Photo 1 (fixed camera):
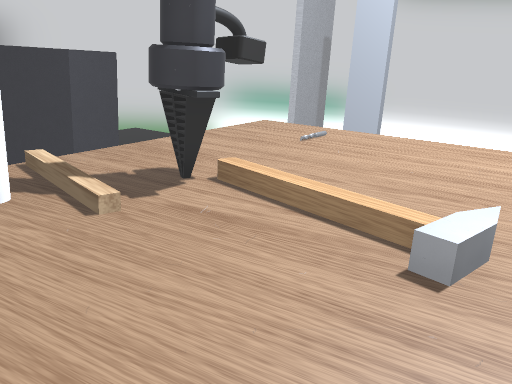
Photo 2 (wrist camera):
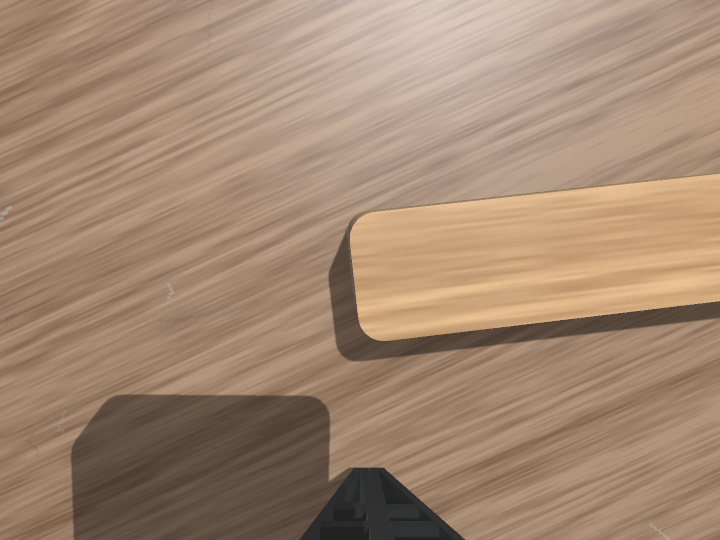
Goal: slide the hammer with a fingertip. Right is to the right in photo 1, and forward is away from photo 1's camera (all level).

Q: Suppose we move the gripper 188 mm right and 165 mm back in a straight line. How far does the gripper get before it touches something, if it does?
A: About 242 mm
